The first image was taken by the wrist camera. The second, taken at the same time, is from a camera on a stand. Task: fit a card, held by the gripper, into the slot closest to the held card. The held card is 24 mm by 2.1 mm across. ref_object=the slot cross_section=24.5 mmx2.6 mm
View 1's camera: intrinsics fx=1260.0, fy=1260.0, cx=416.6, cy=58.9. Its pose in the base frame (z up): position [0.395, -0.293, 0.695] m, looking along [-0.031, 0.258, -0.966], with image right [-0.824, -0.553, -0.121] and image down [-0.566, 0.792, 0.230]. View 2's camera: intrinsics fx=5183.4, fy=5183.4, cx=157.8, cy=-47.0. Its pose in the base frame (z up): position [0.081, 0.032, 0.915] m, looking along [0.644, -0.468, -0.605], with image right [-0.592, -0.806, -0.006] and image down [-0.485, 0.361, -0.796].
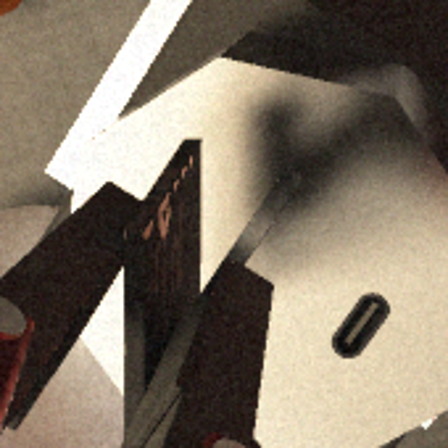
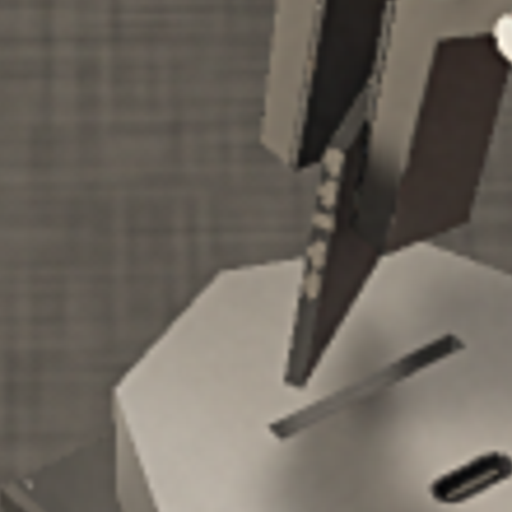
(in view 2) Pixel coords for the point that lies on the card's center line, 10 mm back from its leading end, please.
x=347, y=247

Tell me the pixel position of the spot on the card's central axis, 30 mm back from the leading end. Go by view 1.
x=138, y=340

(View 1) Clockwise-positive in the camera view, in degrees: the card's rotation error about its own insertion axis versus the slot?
-31.3°

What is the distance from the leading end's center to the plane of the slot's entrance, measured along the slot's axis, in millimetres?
5.1 mm

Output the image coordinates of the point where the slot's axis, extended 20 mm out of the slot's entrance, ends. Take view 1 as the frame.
x=197, y=316

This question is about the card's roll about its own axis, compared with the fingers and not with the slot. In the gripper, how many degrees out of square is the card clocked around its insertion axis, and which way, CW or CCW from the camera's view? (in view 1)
31.8° CCW

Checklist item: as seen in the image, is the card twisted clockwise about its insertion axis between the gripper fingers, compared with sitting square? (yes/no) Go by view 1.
No

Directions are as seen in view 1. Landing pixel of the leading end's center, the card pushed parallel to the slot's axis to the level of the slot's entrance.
x=204, y=219

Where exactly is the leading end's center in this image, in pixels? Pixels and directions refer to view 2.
x=334, y=318

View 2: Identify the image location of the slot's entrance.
x=367, y=386

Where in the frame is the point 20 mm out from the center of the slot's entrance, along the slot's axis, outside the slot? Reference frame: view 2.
x=371, y=239

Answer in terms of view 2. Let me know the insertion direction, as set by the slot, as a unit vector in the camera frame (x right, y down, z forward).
[0.01, 0.80, 0.61]

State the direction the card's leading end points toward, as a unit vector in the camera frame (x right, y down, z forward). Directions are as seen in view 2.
[-0.12, 0.78, 0.62]

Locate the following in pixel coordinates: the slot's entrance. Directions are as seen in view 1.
x=244, y=247

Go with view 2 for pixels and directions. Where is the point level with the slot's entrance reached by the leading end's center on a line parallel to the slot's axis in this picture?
x=333, y=354

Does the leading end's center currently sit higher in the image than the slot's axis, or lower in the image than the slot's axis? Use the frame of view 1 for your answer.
Higher

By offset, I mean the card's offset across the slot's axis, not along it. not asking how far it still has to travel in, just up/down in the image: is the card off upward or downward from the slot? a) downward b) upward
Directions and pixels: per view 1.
b

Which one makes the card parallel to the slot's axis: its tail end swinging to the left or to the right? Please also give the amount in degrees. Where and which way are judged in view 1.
Left, 7.0 degrees

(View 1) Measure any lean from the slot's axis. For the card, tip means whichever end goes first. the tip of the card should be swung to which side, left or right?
right

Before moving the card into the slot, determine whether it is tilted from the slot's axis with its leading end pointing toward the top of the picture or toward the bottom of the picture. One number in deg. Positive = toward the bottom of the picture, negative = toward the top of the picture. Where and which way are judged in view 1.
1.4

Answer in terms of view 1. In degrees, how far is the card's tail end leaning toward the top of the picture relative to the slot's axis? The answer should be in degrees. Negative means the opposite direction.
1.4

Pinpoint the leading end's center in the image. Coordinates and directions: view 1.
x=192, y=234
